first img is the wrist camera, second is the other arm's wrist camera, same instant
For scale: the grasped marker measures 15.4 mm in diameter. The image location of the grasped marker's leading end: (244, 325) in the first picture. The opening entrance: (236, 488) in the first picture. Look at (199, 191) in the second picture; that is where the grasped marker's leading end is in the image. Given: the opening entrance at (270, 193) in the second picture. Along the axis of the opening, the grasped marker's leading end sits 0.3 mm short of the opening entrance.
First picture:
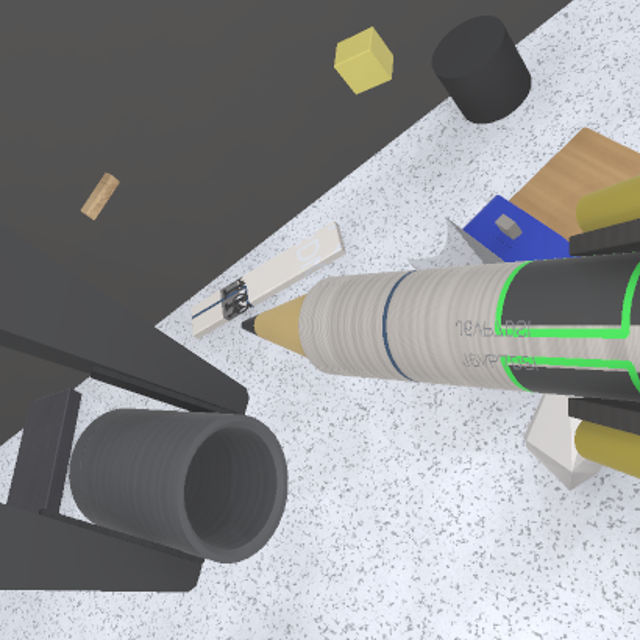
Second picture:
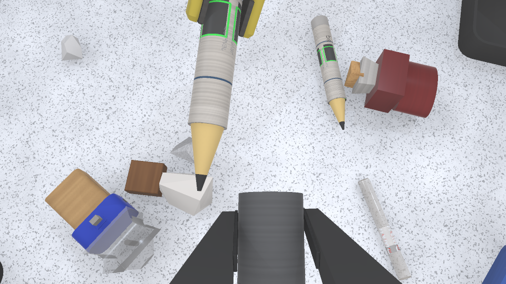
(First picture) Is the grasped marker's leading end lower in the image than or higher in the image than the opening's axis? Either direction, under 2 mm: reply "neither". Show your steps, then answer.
Leading end at (244, 325), opening at (236, 488)
Gap along the axis ≈ 0.3 mm
Pushed straight in, it lands at (243, 325)
Its miss has a component of 162.8 px toward the top of the picture
Scale that way ≈ 5.49 px/mm
Offset = 162.8 / 5.49 = 29.7 mm
Answer: Higher
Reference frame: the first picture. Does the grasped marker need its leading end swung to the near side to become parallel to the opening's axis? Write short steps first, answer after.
If it were straight, the grasped marker would be seen about 41° from end-on
It's seen about 35° from end-on
Its tail end leans 41 - 35 = 6° to the near side, so its leading end points to the far side
Answer: Yes
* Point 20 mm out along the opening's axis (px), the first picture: (317, 502)
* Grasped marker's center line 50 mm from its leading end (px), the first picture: (467, 326)
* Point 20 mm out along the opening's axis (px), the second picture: (270, 146)
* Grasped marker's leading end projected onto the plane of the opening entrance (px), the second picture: (199, 191)
